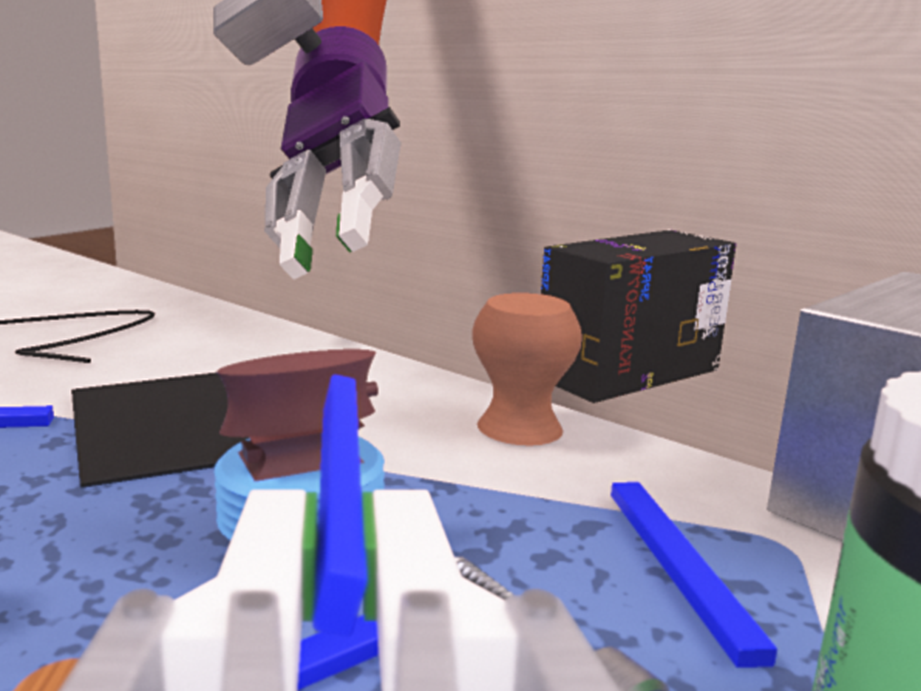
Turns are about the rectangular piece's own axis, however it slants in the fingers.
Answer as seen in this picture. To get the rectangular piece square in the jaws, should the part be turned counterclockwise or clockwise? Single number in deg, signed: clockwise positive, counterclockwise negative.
-13

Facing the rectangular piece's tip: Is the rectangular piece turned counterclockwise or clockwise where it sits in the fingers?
Counterclockwise
